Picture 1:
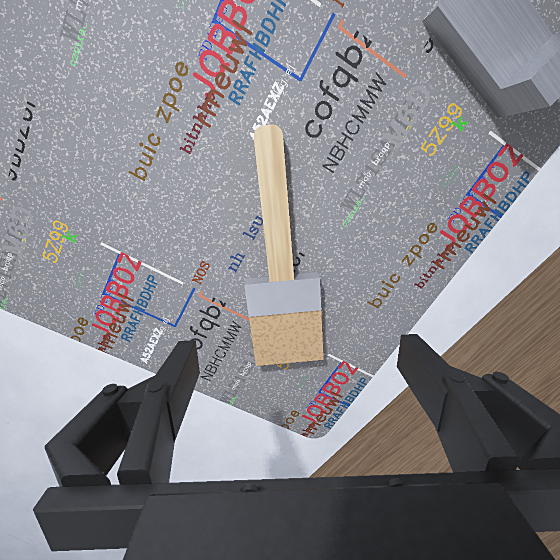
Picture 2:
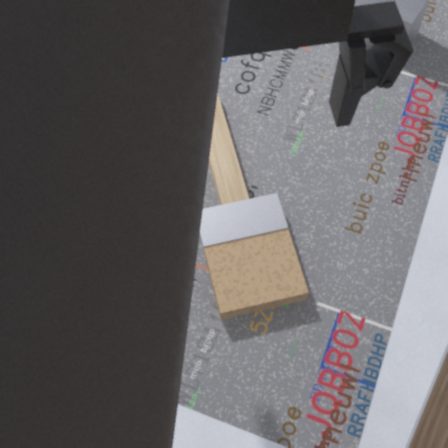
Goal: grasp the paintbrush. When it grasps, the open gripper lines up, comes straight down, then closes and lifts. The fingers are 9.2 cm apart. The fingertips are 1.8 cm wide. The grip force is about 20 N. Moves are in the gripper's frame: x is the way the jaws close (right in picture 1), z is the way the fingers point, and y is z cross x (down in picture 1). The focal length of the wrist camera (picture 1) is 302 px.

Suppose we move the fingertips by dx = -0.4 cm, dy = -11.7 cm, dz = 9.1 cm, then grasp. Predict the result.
The fingers miss it, and close on air.
